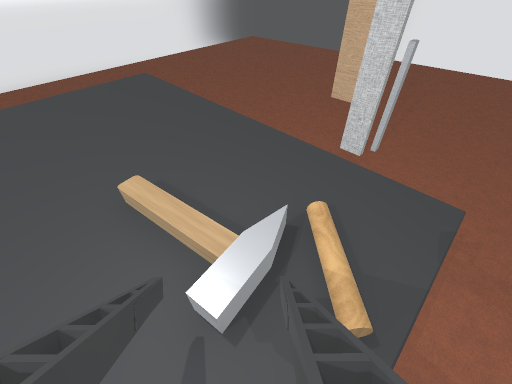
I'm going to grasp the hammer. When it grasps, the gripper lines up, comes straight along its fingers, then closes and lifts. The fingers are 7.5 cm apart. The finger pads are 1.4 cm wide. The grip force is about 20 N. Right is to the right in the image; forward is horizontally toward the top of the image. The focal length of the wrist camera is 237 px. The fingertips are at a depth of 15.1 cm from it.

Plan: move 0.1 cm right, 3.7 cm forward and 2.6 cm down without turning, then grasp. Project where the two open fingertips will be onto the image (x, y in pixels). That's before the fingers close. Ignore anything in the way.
(186, 258) and (276, 257)

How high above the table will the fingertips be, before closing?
2.9 cm

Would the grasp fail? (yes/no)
yes

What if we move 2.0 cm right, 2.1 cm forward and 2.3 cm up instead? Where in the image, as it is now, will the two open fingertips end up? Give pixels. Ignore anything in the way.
(193, 238) and (311, 237)

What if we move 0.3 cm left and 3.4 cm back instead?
(138, 349) and (279, 349)

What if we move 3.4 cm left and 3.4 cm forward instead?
(131, 244) and (231, 242)

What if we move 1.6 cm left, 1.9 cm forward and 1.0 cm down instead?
(153, 268) and (256, 267)

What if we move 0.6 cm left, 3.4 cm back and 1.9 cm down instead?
(146, 358) and (273, 357)

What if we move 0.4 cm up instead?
(161, 284) and (280, 283)

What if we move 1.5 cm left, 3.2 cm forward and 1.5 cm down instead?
(160, 256) and (256, 255)
